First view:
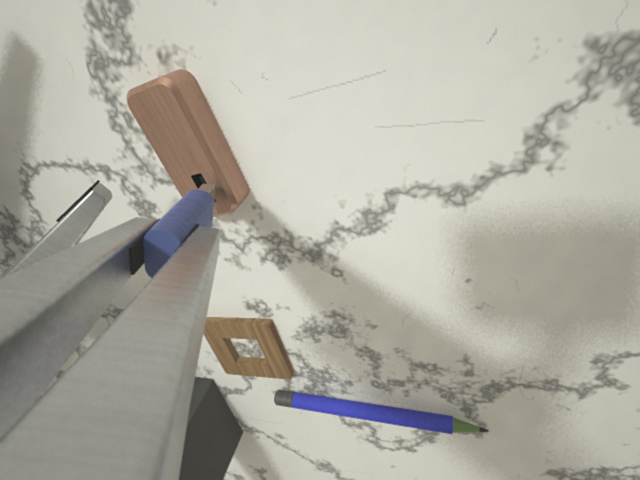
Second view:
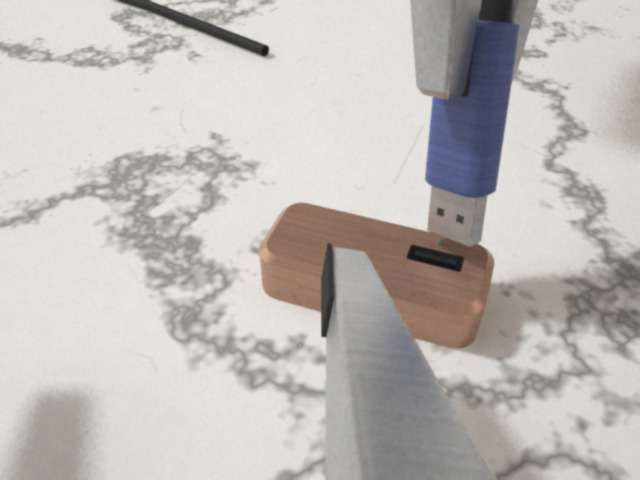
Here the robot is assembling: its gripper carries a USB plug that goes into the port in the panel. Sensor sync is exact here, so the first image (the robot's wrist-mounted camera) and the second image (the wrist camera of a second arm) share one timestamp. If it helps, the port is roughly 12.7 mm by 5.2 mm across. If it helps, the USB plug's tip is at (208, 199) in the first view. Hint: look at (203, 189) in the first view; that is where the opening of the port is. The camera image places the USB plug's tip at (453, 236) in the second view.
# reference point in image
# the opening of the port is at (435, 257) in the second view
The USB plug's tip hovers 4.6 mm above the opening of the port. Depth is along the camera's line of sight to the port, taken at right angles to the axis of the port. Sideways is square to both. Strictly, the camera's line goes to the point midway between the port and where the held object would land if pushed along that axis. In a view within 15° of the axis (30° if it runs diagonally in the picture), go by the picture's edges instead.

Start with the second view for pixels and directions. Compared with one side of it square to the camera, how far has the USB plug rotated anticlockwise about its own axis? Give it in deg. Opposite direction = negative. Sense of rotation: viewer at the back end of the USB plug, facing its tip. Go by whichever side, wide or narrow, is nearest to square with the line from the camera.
-34
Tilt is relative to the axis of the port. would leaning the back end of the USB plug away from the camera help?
no
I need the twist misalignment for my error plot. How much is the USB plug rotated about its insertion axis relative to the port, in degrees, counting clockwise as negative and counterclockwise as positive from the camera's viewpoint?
-28°
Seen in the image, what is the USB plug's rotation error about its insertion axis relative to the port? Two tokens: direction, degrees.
clockwise 28
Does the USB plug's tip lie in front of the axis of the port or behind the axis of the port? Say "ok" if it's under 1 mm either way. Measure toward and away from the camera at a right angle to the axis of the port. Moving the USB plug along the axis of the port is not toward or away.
behind
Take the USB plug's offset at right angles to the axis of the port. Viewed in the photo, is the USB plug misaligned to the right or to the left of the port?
Right
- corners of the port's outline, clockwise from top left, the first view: (190, 175), (200, 172), (216, 202), (206, 204)
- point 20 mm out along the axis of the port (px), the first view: (174, 216)
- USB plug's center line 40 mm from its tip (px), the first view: (170, 247)
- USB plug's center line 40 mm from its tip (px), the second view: (475, 54)
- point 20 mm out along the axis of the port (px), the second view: (448, 189)
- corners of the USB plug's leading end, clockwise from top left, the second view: (426, 230), (438, 225), (481, 242), (469, 247)
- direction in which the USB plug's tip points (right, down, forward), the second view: [-0.02, 0.91, 0.42]
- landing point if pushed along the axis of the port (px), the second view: (450, 250)
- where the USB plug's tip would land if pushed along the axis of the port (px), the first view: (214, 193)
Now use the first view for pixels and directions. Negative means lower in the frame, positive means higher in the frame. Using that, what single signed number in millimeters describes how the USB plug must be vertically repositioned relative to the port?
+4.0 mm
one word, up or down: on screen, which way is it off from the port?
down
